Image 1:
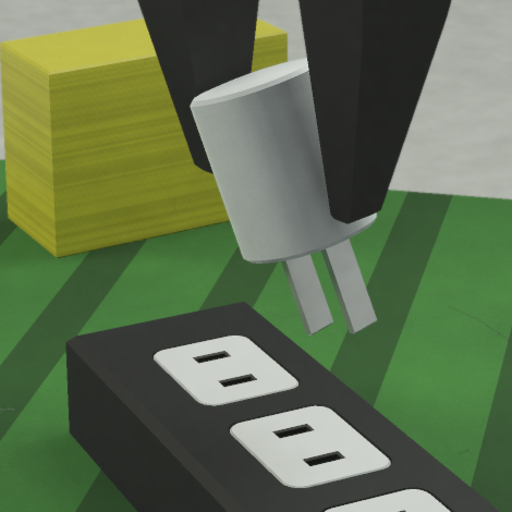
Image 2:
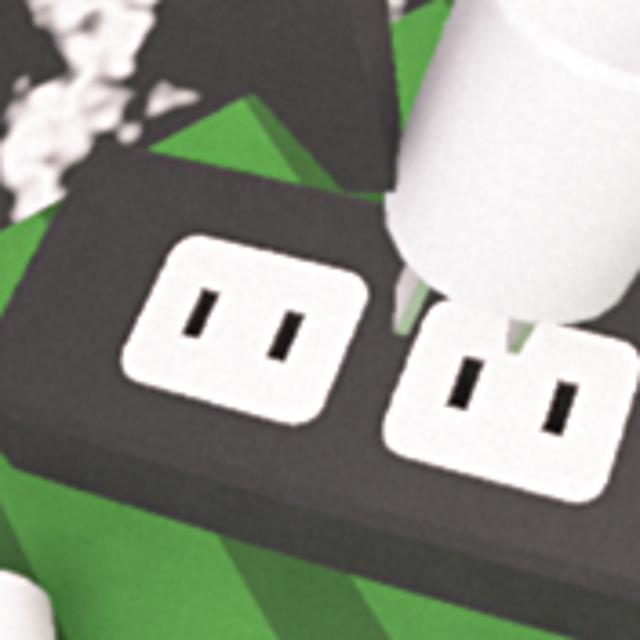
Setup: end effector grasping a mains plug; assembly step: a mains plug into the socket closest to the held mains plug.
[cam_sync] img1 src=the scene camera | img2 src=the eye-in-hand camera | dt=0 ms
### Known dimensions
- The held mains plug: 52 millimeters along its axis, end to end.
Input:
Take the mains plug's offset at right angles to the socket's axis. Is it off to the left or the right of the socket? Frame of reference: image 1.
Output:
right
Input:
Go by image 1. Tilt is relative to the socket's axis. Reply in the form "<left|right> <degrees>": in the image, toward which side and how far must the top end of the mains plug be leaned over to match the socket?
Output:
right 19
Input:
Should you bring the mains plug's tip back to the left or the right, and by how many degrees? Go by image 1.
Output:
The left, 19°
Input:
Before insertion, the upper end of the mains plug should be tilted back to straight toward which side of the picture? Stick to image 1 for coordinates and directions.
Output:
Right
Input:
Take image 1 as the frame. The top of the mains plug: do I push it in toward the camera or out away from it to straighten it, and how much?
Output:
In toward the camera, 11 degrees
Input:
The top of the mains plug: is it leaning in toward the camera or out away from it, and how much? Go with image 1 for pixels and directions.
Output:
Out away from the camera, 11 degrees
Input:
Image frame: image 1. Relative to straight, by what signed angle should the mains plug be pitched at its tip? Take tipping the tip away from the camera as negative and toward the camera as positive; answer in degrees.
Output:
-11°
